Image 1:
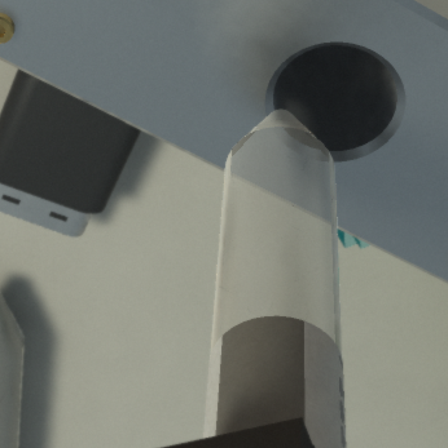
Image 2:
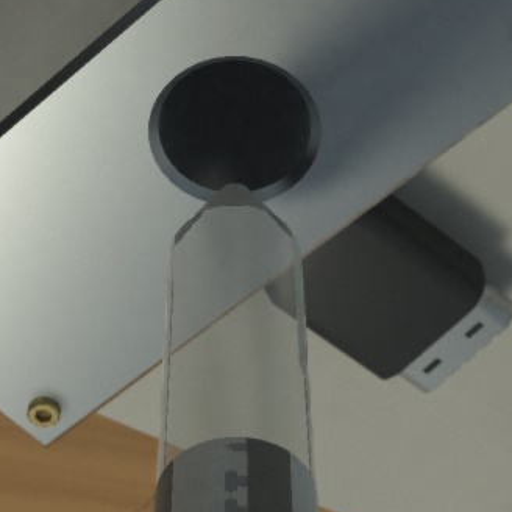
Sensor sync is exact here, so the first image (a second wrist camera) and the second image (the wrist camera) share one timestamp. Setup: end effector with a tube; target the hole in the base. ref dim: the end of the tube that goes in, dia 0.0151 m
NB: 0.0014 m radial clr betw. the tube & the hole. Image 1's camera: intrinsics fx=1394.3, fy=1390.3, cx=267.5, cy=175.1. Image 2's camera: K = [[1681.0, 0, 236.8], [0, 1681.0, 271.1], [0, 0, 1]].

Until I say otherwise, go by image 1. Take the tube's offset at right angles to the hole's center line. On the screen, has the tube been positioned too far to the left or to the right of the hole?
It has been positioned too far to the left.
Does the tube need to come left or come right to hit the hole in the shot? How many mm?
Right, 7.8 mm
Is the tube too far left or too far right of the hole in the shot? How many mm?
Left, 7.8 mm
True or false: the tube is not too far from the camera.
False
